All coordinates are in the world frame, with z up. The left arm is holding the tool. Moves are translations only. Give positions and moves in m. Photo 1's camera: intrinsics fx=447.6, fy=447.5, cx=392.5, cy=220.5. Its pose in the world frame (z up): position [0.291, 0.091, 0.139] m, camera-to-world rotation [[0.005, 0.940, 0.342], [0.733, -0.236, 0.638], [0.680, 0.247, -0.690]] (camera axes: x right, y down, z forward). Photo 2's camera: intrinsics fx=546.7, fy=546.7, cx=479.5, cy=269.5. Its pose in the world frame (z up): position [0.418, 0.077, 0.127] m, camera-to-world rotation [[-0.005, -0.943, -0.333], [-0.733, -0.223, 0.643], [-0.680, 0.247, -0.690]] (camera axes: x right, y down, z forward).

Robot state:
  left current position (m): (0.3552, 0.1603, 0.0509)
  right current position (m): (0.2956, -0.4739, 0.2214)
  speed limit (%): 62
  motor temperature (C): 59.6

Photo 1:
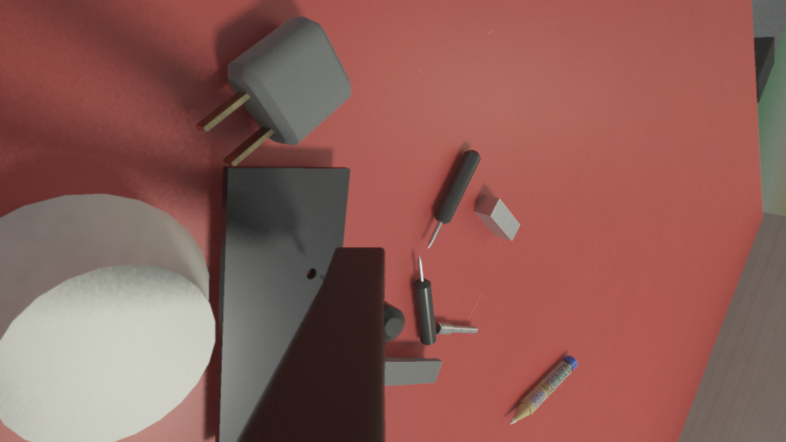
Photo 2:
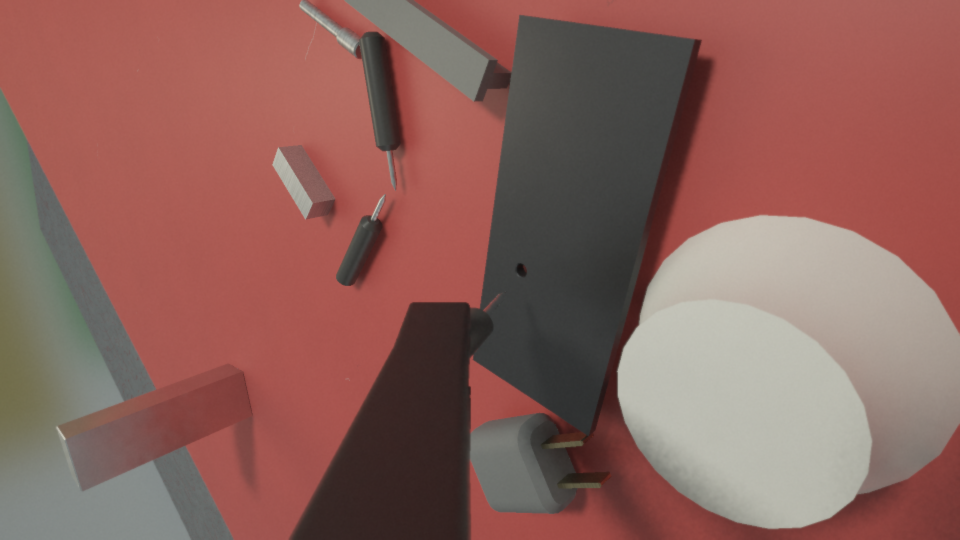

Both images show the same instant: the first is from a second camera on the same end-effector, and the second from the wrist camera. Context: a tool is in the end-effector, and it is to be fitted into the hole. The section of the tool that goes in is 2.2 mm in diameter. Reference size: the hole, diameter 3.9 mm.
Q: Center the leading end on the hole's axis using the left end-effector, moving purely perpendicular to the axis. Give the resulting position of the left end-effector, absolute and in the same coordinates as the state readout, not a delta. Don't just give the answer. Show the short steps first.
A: Now at (0.3552, 0.1603, 0.0509)
Move by (0.0033, 0.0021, 0.0000)
x: 0.3552 + 0.0033 = 0.3585
y: 0.1603 + 0.0021 = 0.1624
z: 0.0509 + 0.0000 = 0.0509
So: (0.3585, 0.1624, 0.0509)
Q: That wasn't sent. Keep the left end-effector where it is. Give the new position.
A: (0.3552, 0.1603, 0.0509)
